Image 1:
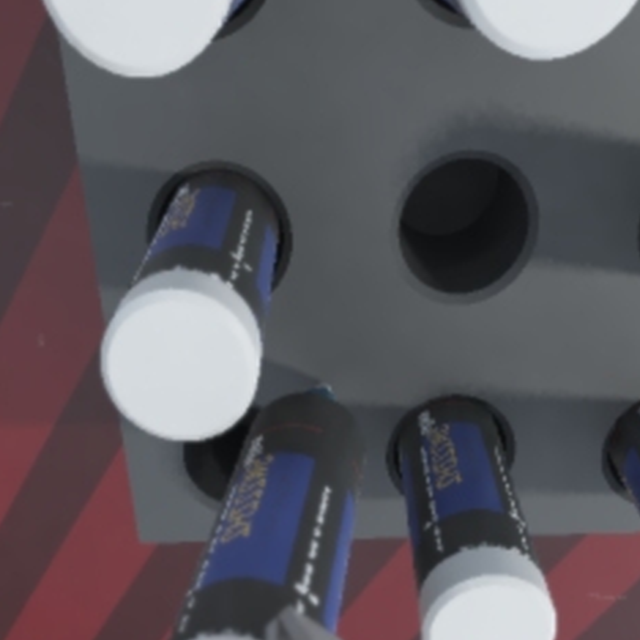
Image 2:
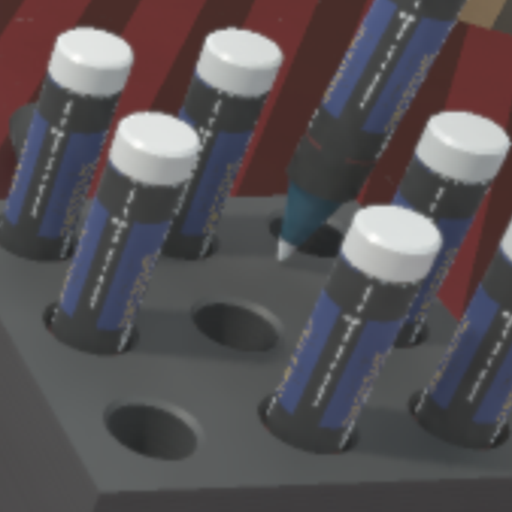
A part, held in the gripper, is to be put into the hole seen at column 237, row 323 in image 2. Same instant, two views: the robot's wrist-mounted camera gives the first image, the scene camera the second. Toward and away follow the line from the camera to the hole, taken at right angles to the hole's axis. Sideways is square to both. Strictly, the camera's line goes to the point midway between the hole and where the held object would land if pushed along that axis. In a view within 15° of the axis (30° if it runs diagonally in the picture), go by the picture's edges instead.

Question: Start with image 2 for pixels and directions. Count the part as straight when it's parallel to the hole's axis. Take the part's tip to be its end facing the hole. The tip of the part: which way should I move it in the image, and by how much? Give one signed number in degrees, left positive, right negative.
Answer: -4.9°
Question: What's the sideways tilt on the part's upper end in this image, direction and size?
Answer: Right, 4.9°
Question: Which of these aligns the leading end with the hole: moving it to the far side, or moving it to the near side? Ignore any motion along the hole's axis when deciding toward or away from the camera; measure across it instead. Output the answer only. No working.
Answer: Near side
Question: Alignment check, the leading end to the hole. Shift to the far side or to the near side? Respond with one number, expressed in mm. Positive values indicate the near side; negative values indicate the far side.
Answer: 33
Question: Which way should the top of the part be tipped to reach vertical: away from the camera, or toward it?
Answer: toward
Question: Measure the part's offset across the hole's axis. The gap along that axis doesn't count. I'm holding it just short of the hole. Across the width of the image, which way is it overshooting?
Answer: To the right.
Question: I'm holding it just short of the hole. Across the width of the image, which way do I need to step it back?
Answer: To the left.
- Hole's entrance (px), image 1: (464, 231)
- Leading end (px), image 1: (323, 388)
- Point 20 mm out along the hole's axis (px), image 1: (479, 269)
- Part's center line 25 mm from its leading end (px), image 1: (305, 454)
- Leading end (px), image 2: (280, 258)
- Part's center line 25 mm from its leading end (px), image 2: (325, 175)
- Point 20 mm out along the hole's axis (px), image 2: (265, 255)
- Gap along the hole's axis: 2 mm
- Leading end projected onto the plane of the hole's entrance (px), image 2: (278, 264)
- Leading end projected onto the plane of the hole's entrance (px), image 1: (323, 384)
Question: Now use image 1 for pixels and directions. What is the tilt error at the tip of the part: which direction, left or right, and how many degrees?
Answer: Right, 6.2°
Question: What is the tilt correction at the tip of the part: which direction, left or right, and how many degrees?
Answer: Left, 6.2°
